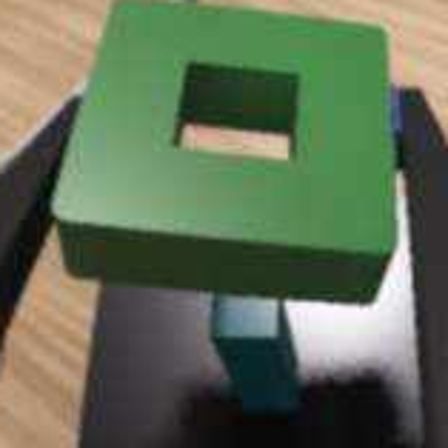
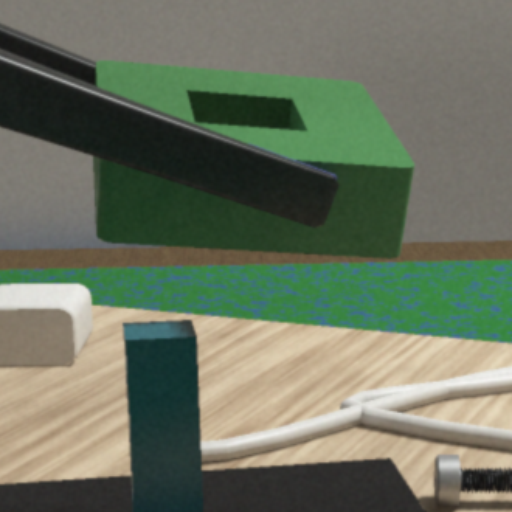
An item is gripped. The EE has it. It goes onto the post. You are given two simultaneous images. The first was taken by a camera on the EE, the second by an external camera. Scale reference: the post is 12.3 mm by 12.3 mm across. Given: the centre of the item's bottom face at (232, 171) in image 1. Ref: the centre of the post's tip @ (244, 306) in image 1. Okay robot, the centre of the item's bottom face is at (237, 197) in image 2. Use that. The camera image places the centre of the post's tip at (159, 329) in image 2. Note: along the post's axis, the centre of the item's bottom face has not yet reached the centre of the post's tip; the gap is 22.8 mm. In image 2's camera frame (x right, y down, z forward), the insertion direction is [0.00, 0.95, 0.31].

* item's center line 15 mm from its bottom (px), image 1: (238, 110)
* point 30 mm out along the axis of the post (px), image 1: (216, 223)
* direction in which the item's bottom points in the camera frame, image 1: [-0.20, 0.66, 0.73]
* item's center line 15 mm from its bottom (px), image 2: (245, 112)
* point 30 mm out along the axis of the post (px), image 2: (151, 157)
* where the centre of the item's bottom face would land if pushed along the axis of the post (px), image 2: (240, 326)
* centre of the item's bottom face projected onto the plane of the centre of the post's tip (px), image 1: (250, 238)

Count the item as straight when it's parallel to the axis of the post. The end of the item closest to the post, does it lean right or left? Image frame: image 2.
It leans left.

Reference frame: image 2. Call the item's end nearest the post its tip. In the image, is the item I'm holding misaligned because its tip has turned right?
No

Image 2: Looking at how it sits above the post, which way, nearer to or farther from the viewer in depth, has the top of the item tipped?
Toward the viewer

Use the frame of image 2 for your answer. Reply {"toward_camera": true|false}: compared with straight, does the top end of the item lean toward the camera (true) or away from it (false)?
{"toward_camera": true}

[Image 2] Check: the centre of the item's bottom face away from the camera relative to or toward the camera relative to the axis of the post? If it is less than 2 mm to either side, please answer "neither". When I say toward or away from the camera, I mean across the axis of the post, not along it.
neither

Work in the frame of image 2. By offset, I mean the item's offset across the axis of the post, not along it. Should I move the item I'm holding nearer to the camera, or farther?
I should move it nearer.
